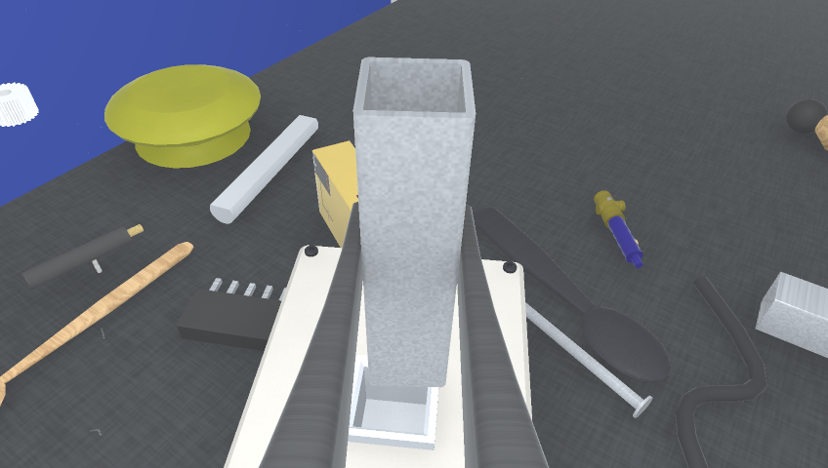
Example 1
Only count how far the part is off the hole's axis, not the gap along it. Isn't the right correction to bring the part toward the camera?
No

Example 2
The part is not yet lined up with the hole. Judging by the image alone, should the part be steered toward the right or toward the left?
Toward the left

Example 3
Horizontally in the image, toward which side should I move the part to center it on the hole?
The left.

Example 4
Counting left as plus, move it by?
4.4 mm

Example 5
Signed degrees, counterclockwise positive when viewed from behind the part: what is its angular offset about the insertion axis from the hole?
+5
